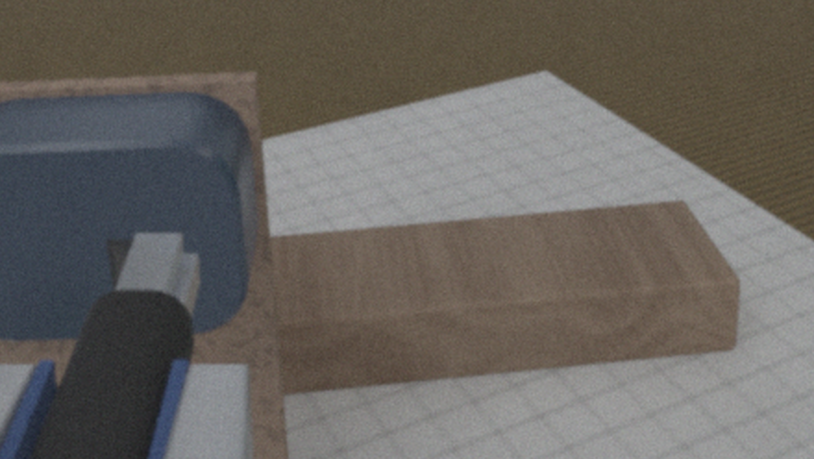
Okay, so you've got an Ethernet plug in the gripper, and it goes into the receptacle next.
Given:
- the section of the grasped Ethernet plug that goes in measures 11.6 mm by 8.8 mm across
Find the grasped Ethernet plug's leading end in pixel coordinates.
[161, 267]
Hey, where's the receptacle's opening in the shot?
[136, 273]
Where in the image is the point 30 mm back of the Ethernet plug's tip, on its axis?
[116, 411]
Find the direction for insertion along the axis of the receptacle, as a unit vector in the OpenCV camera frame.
[0.00, -0.31, 0.95]
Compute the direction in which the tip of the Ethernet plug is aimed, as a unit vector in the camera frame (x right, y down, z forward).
[0.00, -0.31, 0.95]
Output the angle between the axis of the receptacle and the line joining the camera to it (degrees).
36 degrees
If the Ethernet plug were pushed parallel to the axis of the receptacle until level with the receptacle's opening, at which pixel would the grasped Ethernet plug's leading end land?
[190, 173]
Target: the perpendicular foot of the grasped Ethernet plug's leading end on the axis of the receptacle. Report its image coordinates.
[99, 379]
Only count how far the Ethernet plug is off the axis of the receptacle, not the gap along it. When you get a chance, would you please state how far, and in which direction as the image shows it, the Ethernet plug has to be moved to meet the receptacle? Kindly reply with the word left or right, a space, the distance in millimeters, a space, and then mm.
left 3.5 mm
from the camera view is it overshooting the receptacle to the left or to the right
to the right
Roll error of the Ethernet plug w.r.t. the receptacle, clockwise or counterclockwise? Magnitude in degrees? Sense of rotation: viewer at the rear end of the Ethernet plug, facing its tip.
clockwise, 3 degrees
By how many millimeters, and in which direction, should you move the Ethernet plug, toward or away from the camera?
22.2 mm away from the camera
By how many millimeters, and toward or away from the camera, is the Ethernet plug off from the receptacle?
22.2 mm toward the camera.
